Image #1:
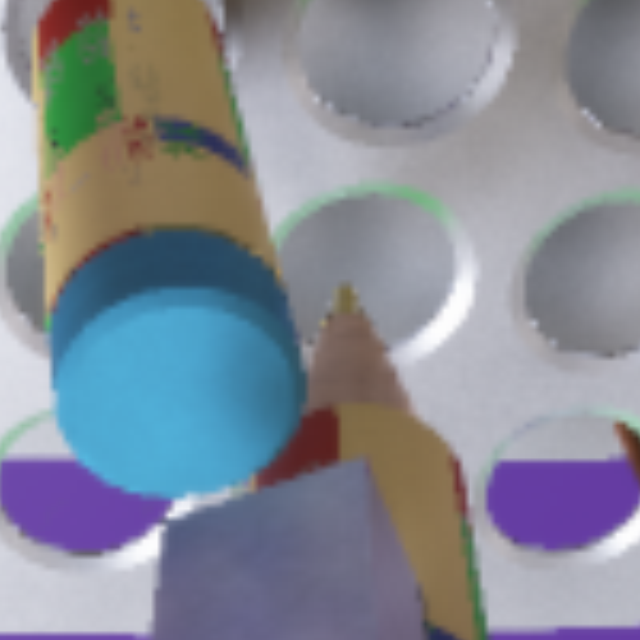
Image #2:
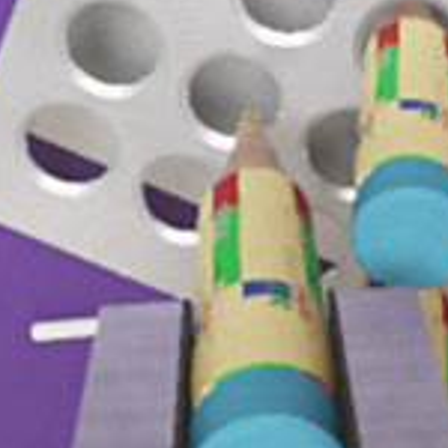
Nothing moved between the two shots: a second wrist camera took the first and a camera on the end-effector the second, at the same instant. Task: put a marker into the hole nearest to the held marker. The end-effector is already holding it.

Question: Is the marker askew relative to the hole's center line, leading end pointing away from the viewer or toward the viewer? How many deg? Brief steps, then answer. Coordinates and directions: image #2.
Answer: Leading end at (250, 111)
50 mm back along its center line: (256, 246)
If it were straight, that would be at (206, 271)
The difference has a component of 34.3 px toward the viewer
At about 5.21 px/mm, that's 34.3 / 5.21 = 6.6 mm
Its back end leans asin(6.6 / 50) = 8° that way, so its leading end points away from the viewer
=> Away, 8°
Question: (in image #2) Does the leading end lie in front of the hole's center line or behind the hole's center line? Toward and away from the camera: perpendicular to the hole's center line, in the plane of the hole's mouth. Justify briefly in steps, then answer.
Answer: Image #2: leading end at (250, 111), hole at (233, 100)
Image #1: leading end at (345, 293), hole at (365, 281)
Let g be the gap along the axis, d the offset away from image #2's camera, and s the offset to the right in image #2
s ≈ 4.0 mm
In image #2 it looks 1.2 mm out along the axis: 0.51 g + 0.86 d - 0.02 s = 1.2
In image #1 it looks -2.3 mm across the axis (right is positive): 0.97 d + 0.24 s = -2.3
Solving: g = 8.2 mm, d = -3.4 mm
=> In front
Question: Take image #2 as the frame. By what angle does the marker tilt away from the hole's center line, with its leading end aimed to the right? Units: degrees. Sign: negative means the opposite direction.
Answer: -7
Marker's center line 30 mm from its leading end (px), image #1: (353, 434)
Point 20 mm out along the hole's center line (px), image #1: (400, 387)
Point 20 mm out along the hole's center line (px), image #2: (217, 151)
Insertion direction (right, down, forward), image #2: [0.09, -0.38, 0.92]
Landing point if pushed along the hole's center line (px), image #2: (255, 92)
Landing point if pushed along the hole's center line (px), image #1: (333, 252)
